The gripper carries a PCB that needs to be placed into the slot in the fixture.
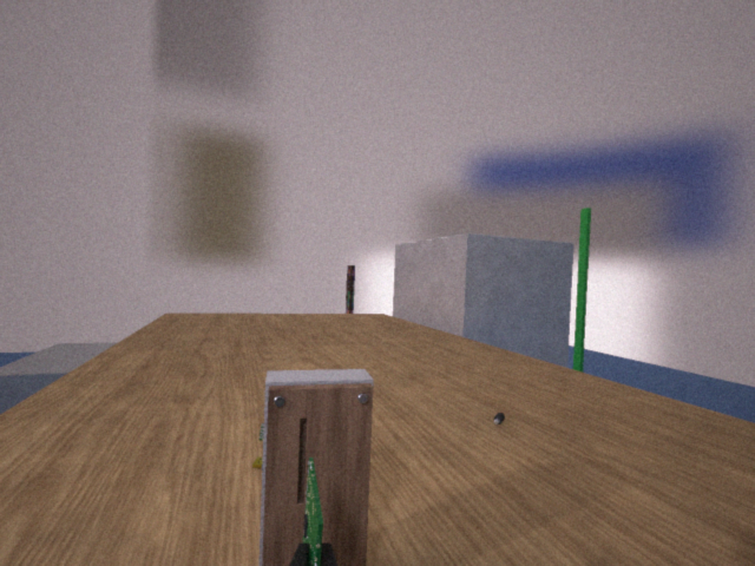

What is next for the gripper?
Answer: Twist the PCB 2 degrees counterclockwise, as seen from its back end. Then push it straight in.
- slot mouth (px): (302, 461)
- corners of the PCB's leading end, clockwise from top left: (308, 457), (312, 457), (305, 558), (301, 559)
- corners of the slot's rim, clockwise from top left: (300, 418), (307, 418), (304, 503), (297, 504)
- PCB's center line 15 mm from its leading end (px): (309, 532)
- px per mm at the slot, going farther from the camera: 1.9
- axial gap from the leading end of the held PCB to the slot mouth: 40 mm
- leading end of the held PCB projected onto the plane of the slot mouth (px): (302, 460)
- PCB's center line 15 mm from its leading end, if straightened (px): (309, 532)
